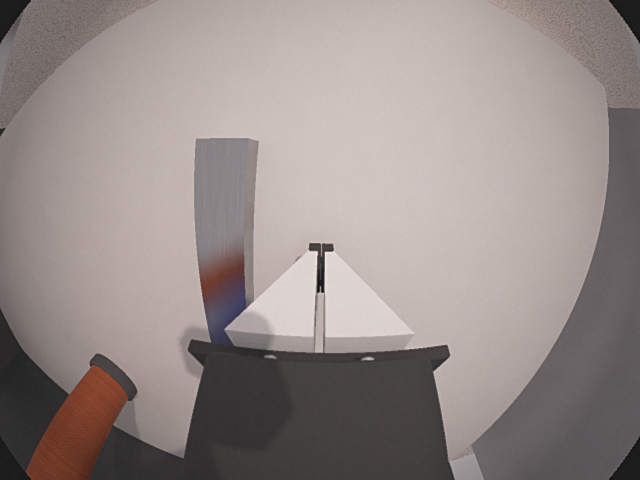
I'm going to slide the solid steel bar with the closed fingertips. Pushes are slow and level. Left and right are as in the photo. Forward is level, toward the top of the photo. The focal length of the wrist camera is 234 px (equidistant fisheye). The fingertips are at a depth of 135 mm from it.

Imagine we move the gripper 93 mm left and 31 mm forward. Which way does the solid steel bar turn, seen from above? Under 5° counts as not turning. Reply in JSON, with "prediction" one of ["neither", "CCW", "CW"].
{"prediction": "CCW"}

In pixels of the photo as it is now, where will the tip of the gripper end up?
(173, 207)

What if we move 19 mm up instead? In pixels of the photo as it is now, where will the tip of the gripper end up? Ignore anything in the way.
(320, 270)
